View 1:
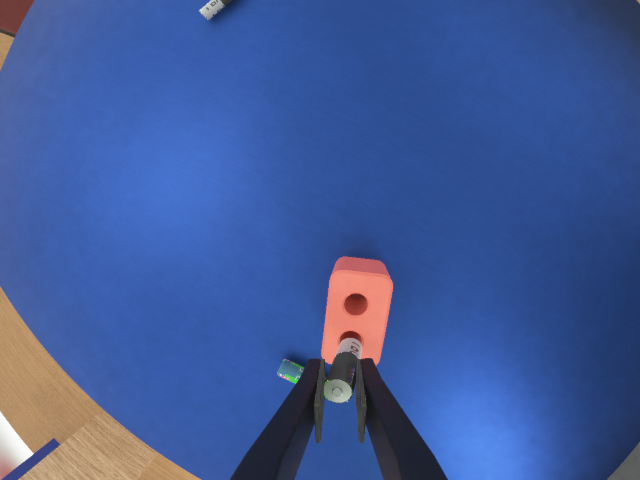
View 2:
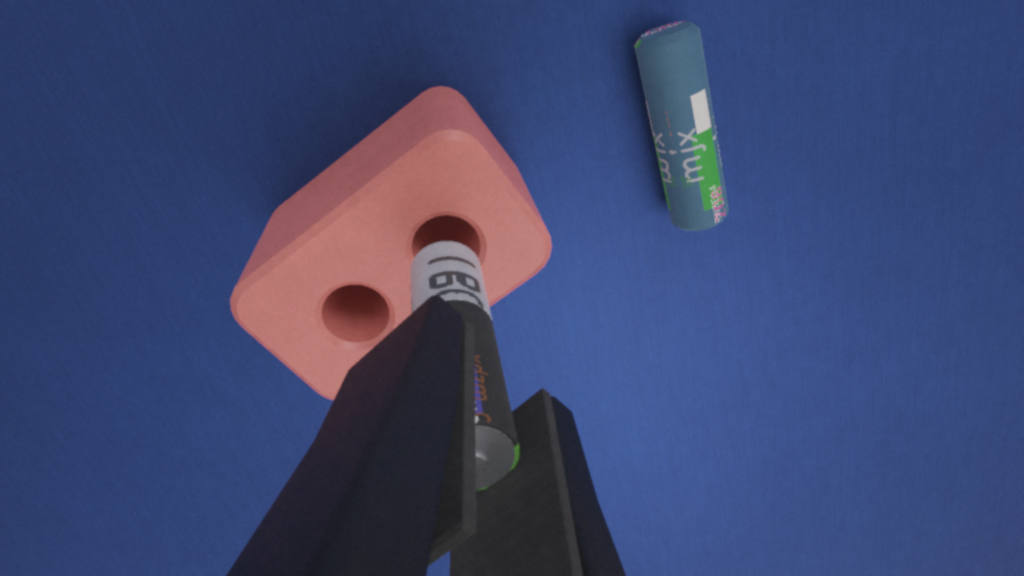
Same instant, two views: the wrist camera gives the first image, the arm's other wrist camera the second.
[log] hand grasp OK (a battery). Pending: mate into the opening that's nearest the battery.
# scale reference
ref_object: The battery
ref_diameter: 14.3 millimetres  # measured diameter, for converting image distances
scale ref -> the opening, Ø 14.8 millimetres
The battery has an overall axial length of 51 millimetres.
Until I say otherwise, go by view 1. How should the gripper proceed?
Tilt the battery's tail end 5.3 degrees right and 3.4 degrees to the far side, pivoting on its tip. Shift the battery 0.8 mm to the far side. Then push it straight in.

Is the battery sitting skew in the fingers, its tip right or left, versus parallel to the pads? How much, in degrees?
8.5 degrees right
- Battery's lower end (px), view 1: (350, 348)
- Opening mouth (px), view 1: (350, 342)
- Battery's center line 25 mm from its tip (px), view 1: (345, 366)
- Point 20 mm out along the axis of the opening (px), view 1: (349, 357)
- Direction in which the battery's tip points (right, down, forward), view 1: [0.21, -0.05, 0.98]
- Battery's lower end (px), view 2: (445, 271)
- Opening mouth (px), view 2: (446, 249)
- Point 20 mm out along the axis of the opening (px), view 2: (451, 292)
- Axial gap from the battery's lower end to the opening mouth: 10.0 mm
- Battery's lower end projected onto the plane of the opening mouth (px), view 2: (443, 251)
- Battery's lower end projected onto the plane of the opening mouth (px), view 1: (351, 341)
